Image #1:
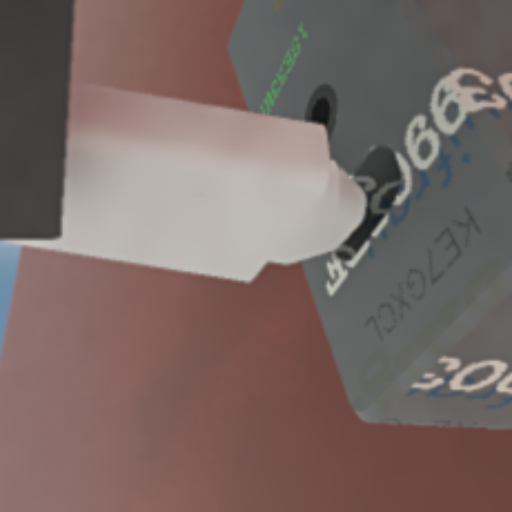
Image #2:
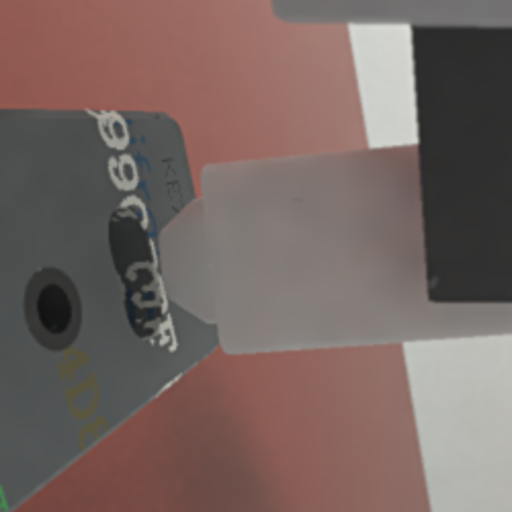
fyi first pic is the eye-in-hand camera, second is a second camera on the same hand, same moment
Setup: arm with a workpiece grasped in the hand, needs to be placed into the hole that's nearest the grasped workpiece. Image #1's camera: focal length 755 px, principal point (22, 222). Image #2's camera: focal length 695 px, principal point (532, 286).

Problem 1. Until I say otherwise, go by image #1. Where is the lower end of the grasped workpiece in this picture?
(344, 219)
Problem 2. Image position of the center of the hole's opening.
(359, 205)
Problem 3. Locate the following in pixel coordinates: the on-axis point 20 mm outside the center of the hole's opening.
(171, 190)
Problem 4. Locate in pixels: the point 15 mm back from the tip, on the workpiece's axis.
(198, 195)
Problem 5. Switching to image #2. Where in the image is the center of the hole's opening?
(138, 273)
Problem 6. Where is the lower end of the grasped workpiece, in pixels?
(172, 264)
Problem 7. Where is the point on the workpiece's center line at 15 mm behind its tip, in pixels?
(303, 253)
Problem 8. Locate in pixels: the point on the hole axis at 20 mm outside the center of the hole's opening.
(326, 254)
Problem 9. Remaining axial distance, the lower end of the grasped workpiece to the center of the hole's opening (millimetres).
3 mm
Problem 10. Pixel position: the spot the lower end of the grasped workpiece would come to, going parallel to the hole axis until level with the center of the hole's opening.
(149, 266)
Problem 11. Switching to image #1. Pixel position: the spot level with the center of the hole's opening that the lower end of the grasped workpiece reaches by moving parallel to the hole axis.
(368, 221)
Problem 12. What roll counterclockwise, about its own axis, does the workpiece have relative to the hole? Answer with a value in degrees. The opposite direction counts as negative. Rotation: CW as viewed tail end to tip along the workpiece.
-10.0
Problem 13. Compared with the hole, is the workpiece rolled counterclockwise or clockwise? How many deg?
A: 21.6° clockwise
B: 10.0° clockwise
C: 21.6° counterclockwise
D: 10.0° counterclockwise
B
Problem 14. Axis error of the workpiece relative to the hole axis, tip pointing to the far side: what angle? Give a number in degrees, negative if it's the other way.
-4.8
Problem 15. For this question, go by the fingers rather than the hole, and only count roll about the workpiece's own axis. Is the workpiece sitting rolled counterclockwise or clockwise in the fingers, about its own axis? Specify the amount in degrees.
Clockwise, 27.3°
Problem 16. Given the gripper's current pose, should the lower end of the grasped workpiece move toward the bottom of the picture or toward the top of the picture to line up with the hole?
Up
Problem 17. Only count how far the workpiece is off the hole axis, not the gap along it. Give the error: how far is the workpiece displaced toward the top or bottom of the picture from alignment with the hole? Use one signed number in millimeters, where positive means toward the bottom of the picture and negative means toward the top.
+2 mm
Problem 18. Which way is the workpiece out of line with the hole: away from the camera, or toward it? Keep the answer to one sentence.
It is out of line toward the camera.
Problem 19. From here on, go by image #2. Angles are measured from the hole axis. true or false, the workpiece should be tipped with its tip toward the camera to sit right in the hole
true
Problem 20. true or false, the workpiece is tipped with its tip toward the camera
false
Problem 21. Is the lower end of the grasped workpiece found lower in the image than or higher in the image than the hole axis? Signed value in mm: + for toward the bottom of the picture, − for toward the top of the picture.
-1
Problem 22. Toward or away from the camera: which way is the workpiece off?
Away from the camera
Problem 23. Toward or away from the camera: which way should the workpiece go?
Toward the camera
